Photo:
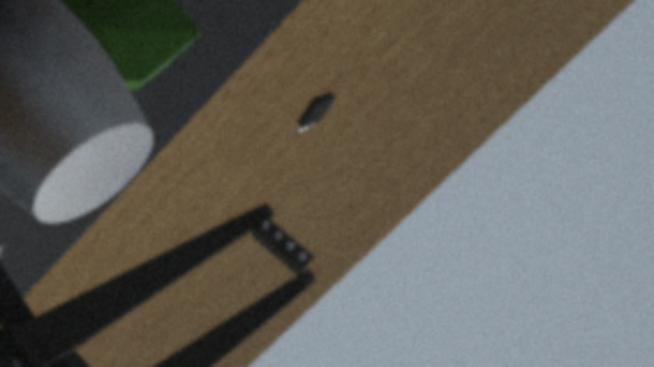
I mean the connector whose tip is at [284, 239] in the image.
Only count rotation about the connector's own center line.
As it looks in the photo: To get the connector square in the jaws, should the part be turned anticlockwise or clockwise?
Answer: Clockwise
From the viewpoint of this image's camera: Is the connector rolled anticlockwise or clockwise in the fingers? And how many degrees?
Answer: 17 deg anticlockwise
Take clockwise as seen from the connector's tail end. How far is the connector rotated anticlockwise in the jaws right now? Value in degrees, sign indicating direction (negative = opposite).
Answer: -17
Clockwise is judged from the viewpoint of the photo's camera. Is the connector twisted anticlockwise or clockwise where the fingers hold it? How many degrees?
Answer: 17 deg anticlockwise
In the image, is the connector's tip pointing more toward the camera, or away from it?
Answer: Toward
